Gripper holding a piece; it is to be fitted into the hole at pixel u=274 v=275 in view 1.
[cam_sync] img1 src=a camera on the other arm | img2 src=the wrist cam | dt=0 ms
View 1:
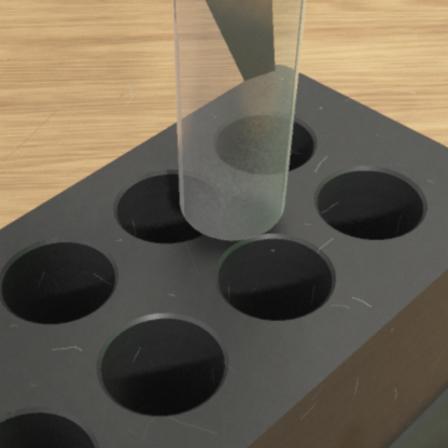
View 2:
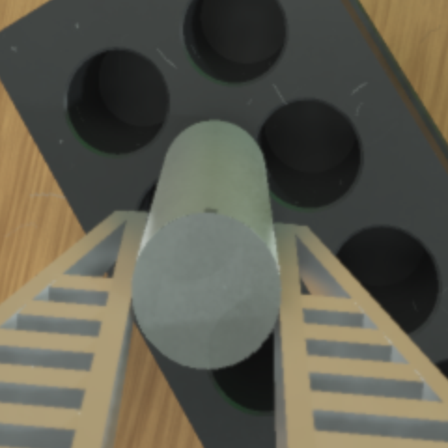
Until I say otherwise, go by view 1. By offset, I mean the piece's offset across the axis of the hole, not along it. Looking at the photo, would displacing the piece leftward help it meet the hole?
No
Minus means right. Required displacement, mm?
-7.1 mm
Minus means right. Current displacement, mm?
7.1 mm
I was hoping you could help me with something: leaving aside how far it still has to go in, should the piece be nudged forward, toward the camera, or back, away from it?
forward
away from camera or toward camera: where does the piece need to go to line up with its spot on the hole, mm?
toward camera, 14.0 mm
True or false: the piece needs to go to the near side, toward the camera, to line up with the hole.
True
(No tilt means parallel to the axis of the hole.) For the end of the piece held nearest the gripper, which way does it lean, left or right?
right
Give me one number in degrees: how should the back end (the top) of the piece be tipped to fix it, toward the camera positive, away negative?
-5°
